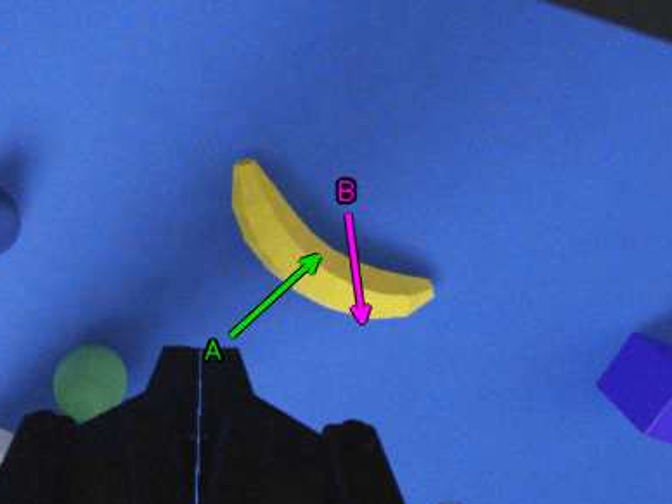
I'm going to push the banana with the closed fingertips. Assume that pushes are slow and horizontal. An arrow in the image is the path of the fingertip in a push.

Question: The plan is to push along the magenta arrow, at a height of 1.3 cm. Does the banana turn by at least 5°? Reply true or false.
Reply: true

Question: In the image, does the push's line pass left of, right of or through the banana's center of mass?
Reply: Right of it

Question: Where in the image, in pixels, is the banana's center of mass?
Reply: (320, 261)

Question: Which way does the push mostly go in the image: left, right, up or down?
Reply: down
